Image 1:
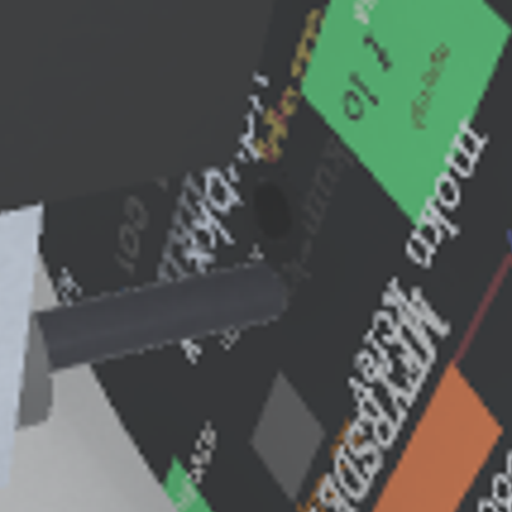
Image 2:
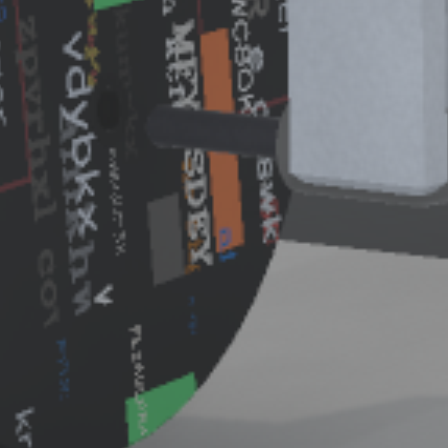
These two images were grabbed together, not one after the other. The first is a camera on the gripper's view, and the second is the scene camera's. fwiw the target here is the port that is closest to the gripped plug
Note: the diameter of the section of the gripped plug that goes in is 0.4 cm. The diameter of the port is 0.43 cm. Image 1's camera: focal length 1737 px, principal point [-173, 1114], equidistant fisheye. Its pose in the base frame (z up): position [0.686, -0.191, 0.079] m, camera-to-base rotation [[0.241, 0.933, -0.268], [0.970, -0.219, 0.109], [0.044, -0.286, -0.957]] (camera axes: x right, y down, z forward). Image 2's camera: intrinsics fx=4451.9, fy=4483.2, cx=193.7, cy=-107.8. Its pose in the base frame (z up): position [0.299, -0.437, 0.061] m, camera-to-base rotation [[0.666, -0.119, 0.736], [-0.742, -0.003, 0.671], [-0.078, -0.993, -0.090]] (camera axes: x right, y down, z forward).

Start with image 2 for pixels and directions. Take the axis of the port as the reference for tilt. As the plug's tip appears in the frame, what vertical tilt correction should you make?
Tip tilted down
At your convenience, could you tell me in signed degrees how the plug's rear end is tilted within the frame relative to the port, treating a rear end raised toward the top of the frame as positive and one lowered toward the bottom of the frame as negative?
-5°
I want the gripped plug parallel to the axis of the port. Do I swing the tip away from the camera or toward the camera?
Toward
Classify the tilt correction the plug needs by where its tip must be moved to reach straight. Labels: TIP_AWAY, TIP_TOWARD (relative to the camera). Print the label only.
TIP_TOWARD
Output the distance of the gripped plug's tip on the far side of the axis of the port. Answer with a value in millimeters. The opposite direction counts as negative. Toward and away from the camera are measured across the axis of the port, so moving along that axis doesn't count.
5.0
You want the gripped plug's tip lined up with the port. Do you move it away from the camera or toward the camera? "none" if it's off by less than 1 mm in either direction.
Toward
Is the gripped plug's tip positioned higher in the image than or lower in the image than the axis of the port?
Lower
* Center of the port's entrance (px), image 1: [272, 211]
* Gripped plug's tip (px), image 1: [275, 289]
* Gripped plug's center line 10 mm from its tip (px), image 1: [136, 319]
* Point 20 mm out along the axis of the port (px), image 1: [3, 276]
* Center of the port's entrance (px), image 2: [108, 109]
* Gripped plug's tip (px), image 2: [154, 124]
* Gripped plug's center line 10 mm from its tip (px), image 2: [237, 133]
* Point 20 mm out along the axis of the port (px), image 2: [285, 110]
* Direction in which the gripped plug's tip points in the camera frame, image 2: [-0.81, -0.06, 0.58]
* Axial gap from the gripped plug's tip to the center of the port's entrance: 2.2 mm
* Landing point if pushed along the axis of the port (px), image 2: [135, 124]
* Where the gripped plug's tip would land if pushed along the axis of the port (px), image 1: [302, 282]
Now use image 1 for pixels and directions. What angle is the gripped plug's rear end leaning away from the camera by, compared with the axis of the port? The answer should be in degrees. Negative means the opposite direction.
6
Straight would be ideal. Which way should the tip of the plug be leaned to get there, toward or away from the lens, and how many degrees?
Away from the lens, 6°
